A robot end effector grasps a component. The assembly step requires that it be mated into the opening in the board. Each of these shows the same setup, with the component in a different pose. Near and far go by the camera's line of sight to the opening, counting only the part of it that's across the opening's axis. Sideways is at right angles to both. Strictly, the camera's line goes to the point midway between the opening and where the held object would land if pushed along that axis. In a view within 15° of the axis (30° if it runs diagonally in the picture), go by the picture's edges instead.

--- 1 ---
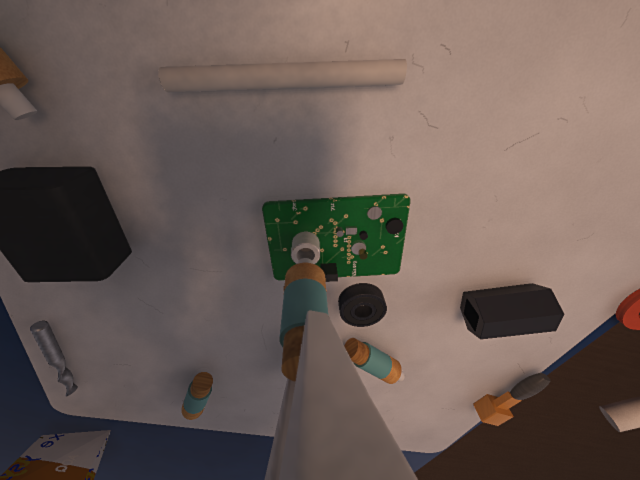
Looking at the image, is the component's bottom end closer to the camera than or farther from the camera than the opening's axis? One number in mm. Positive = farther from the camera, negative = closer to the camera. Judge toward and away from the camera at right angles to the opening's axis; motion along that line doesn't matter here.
-0.5
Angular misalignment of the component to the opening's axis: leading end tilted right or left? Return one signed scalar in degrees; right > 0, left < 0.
0

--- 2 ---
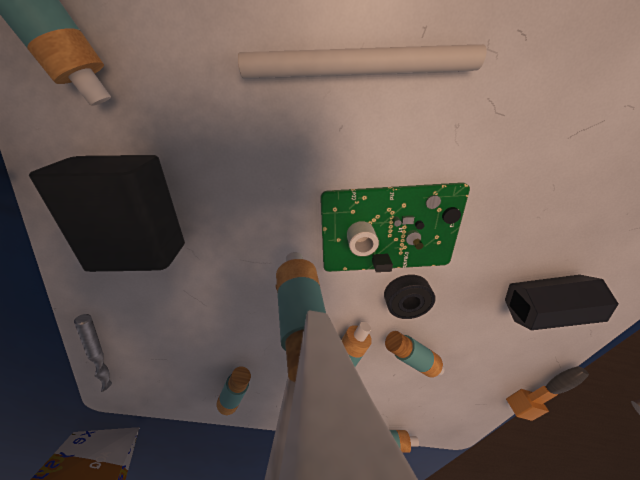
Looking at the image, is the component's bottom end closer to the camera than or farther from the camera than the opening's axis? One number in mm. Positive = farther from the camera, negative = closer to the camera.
-4.6
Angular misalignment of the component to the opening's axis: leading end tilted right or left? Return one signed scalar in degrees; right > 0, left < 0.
-7

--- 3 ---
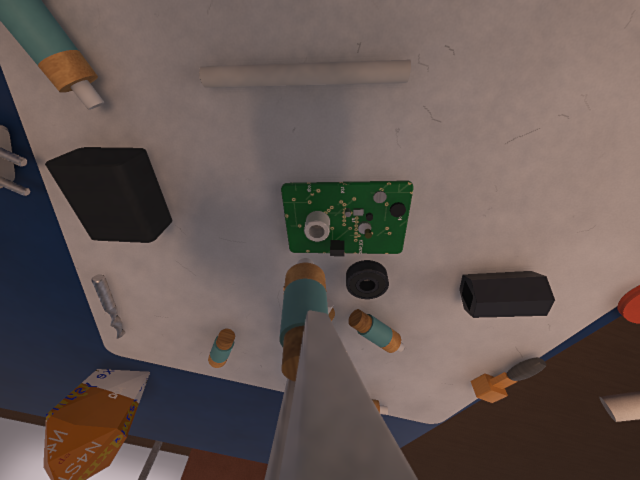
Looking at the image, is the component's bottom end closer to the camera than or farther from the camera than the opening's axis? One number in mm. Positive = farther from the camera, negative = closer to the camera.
-2.5
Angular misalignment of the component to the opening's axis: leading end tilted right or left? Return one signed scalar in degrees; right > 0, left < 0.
-6

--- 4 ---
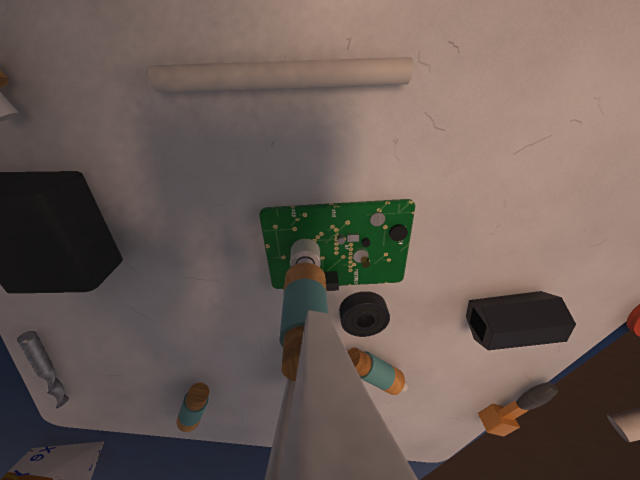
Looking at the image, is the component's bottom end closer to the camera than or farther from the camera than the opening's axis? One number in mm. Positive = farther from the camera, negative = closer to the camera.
0.0
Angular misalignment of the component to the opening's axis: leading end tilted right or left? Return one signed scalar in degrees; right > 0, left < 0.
0

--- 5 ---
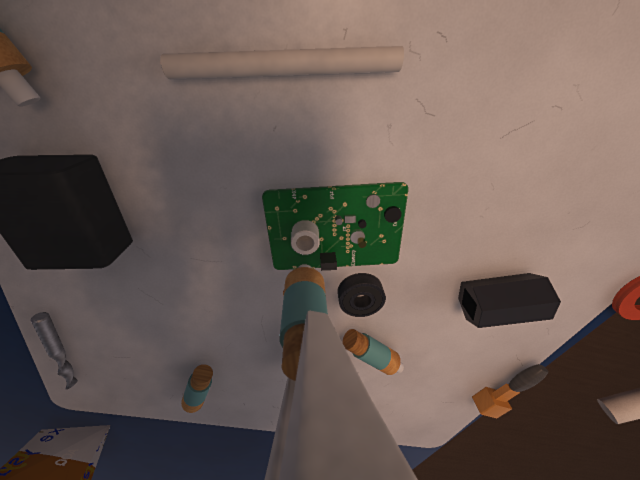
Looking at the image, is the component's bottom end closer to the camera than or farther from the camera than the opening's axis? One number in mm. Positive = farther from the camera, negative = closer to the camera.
6.9
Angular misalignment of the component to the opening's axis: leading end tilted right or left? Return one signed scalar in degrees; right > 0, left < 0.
0

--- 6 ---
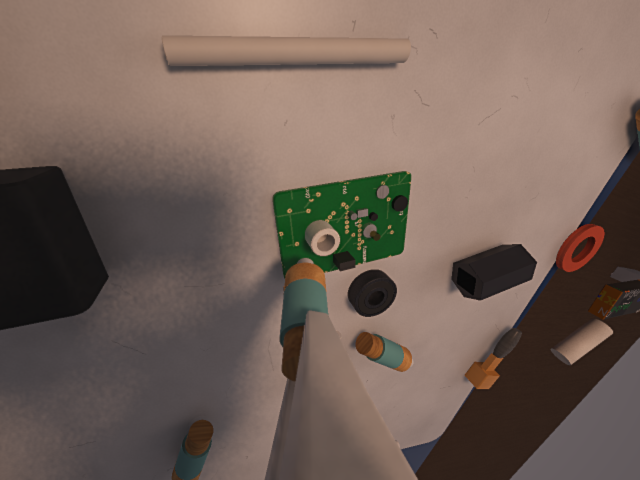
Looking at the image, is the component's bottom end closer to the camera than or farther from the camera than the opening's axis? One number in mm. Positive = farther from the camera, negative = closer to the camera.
2.4
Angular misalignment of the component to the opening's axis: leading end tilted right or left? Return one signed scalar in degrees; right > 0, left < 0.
17

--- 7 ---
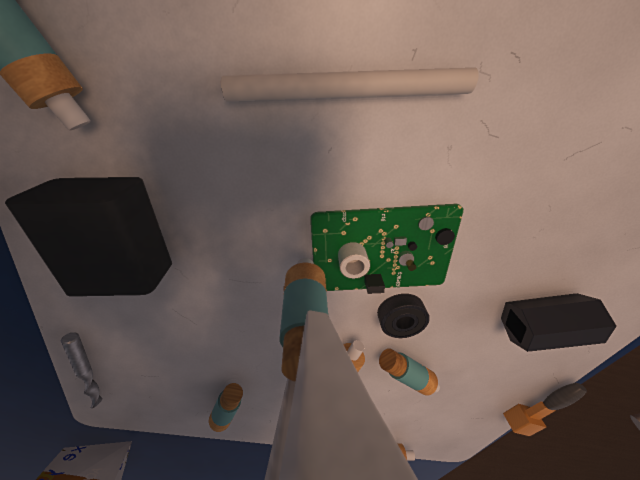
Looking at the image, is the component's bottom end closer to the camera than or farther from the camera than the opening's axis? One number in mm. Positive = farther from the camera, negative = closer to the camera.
-5.6
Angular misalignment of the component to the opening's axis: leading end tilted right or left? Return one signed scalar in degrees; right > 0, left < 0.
0

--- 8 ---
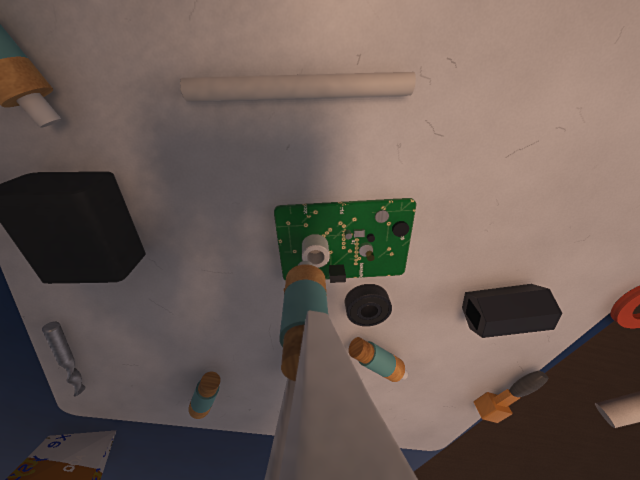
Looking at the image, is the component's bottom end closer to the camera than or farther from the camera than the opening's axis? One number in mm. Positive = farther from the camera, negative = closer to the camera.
-2.5
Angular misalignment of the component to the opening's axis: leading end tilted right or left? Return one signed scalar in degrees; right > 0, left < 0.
1
